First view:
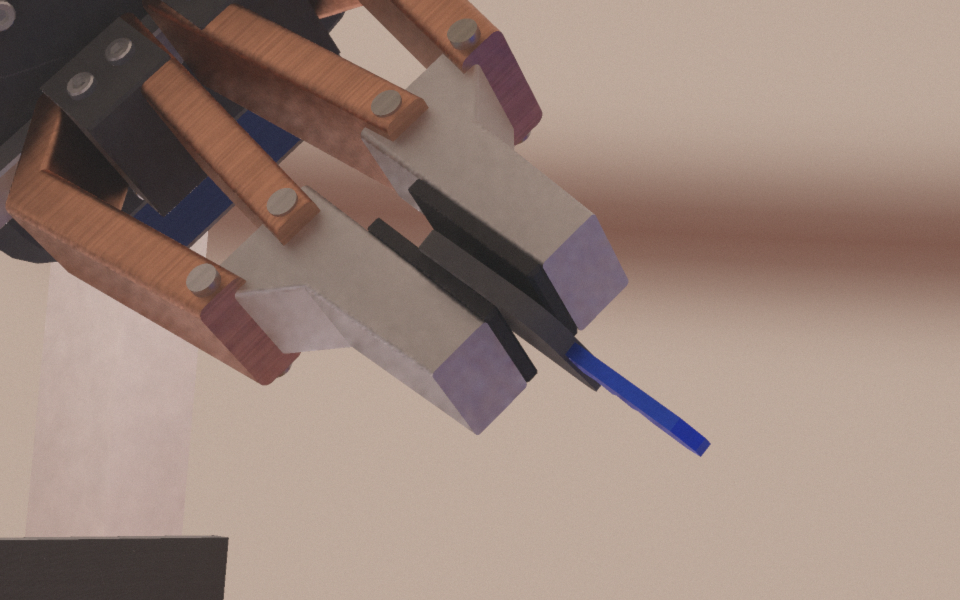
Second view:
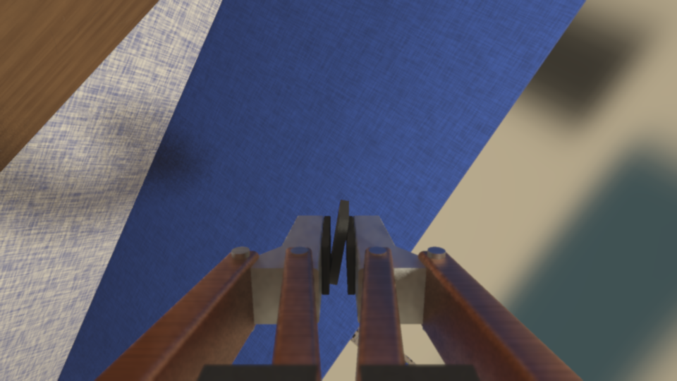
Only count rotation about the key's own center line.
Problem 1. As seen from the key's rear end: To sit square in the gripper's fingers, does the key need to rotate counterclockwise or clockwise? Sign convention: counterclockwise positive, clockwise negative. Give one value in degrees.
+9.1
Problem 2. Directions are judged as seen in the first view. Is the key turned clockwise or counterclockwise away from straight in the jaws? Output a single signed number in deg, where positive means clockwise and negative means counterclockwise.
-9.1
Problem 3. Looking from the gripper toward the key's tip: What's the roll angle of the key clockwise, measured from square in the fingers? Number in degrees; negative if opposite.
+9.1
